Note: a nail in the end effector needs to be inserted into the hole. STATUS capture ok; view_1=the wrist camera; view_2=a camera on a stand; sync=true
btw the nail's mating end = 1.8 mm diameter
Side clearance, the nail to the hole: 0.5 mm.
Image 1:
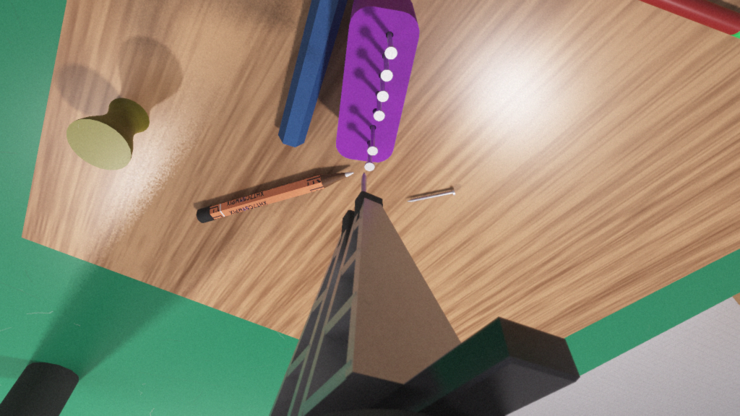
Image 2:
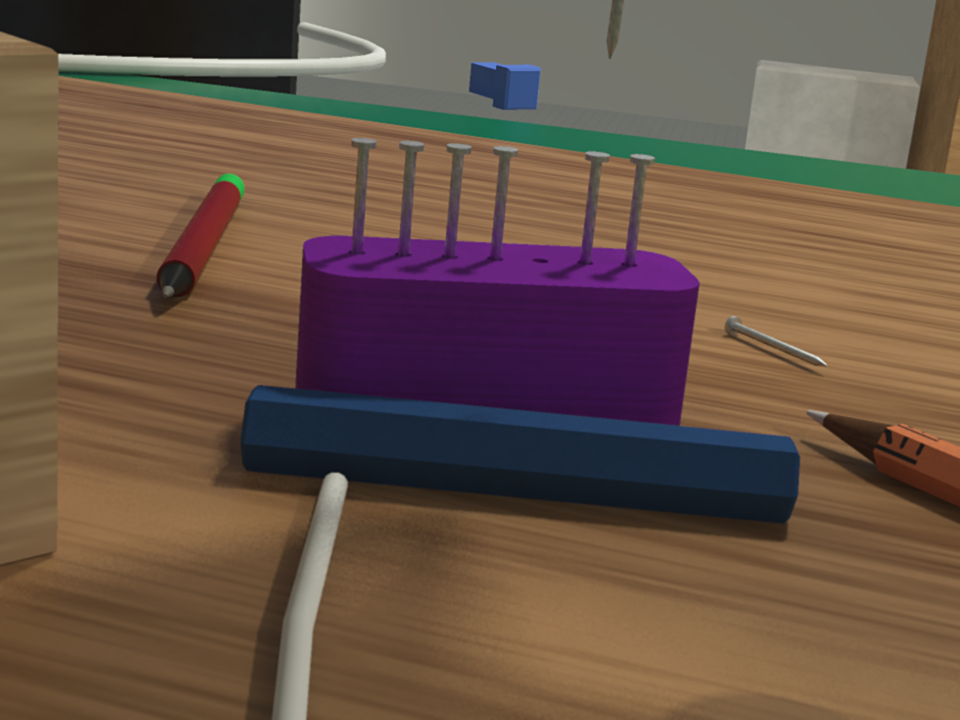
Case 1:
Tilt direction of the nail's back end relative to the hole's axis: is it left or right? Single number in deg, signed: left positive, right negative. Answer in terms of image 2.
-2

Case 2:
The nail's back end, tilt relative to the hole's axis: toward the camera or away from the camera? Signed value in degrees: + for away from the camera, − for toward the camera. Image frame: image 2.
+1

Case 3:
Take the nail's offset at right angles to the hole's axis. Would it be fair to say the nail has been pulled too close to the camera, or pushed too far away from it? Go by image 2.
pulled

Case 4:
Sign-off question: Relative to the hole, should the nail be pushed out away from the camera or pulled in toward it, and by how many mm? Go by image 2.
Out away from the camera, 1.3 mm
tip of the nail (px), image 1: [364, 172]
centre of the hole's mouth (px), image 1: [375, 111]
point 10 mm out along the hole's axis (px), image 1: [375, 123]
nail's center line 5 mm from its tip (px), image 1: [364, 181]
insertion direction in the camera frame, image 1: [0.01, -0.65, 0.76]
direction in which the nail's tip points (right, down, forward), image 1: [0.00, -0.68, 0.73]
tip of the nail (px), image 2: [609, 59]
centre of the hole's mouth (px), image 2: [540, 260]
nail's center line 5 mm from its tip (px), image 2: [614, 27]
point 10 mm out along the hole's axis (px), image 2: [546, 202]
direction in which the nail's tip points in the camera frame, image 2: [-0.12, 0.95, 0.29]
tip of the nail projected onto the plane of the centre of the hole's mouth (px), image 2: [585, 267]
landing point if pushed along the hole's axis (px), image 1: [366, 125]
